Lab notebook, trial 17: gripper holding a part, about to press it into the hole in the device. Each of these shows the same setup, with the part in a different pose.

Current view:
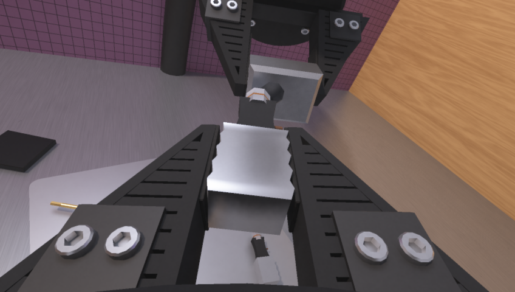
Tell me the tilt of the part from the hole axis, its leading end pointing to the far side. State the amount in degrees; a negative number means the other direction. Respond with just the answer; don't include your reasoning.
0
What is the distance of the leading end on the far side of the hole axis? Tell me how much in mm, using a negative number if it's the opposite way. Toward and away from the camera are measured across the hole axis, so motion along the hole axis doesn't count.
-2.2
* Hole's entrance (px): [271, 94]

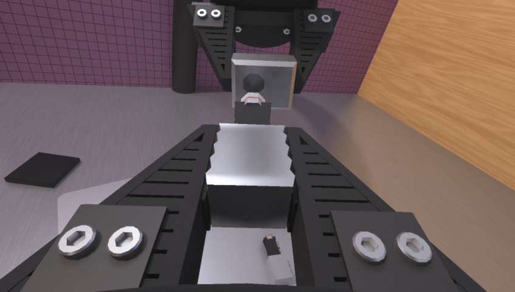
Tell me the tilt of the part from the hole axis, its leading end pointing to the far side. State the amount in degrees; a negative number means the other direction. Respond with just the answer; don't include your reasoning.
0
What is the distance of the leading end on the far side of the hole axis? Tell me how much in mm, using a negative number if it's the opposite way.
0.1
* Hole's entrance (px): [253, 84]

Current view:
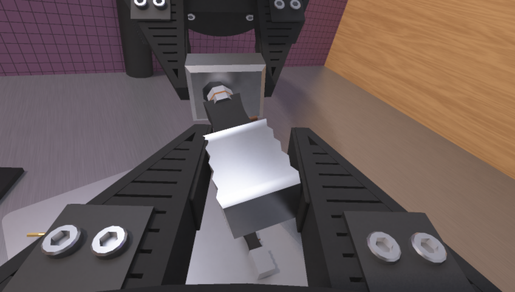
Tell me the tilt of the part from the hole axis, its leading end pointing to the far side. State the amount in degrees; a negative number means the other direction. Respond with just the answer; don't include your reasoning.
0
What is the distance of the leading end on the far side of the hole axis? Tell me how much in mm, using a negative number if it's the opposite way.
-0.2
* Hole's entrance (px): [216, 93]

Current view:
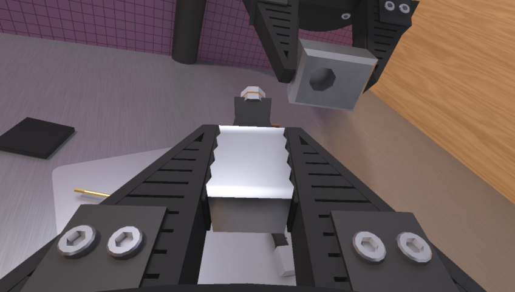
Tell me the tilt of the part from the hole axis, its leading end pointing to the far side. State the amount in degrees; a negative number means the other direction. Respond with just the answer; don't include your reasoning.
0
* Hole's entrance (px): [322, 80]
